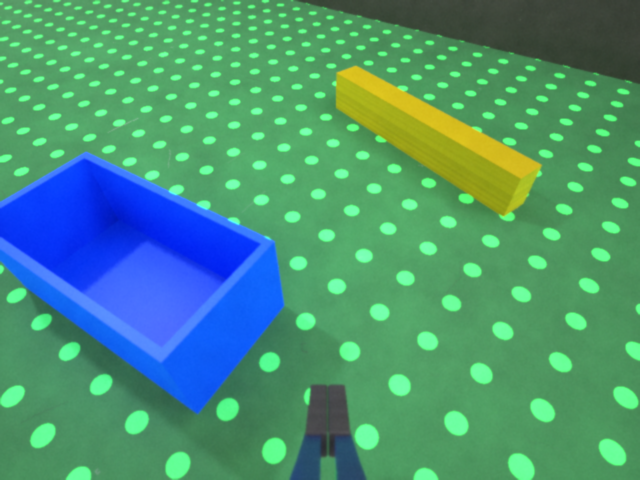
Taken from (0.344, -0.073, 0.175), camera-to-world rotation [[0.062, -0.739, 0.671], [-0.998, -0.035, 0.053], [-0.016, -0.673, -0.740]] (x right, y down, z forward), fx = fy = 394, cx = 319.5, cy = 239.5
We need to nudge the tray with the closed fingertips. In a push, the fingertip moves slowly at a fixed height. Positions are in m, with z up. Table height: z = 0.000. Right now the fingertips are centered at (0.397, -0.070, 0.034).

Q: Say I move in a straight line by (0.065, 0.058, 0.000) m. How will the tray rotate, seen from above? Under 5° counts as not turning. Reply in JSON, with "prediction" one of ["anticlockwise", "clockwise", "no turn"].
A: {"prediction": "anticlockwise"}
